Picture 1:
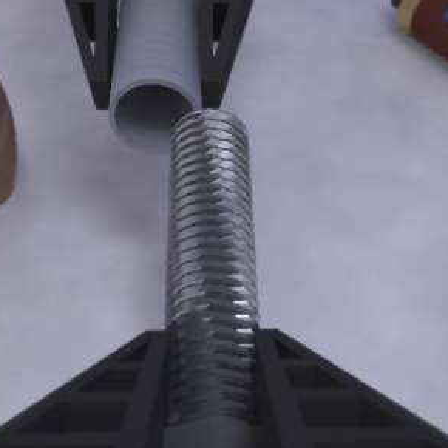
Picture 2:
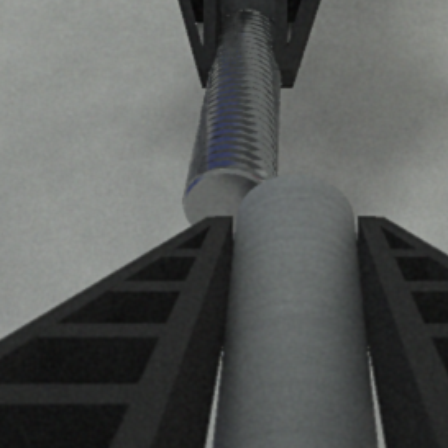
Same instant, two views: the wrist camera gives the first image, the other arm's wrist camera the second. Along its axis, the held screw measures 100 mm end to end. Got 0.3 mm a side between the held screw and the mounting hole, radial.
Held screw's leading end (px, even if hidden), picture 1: [209, 138]
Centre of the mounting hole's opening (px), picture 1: [155, 118]
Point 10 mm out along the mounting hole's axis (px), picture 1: [153, 145]
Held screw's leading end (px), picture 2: [229, 209]
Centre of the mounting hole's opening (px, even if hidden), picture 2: [295, 223]
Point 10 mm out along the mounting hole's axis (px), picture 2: [295, 194]
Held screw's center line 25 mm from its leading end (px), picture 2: [236, 146]
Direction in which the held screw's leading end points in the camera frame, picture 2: [0.00, 0.62, -0.78]
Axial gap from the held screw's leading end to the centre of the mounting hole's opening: 6 mm
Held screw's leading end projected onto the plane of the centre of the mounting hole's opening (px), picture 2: [226, 227]
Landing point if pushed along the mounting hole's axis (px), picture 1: [209, 122]
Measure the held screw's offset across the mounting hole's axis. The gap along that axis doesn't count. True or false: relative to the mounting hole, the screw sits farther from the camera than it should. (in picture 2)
True
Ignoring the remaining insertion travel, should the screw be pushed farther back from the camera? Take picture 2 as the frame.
No.
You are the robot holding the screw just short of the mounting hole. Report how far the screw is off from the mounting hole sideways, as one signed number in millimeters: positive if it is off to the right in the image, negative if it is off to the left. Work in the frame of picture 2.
-14 mm
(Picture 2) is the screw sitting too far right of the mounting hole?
no
